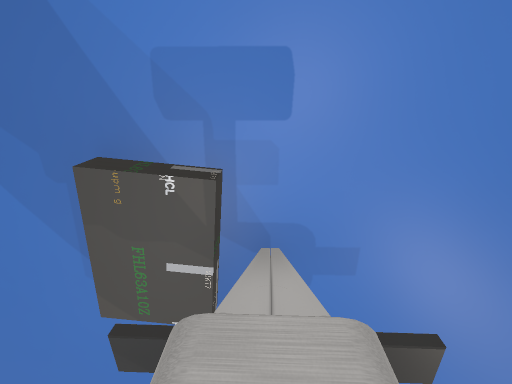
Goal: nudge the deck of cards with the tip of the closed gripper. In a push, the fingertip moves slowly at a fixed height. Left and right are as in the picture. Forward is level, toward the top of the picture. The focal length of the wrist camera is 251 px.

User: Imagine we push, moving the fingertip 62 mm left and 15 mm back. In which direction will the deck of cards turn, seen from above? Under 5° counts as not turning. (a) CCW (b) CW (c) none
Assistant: b

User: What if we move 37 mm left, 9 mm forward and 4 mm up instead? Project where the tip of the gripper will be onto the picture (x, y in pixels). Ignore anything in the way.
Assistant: [205, 245]

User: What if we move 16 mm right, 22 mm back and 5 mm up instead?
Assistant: [296, 291]

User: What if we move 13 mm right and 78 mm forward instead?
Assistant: [300, 122]
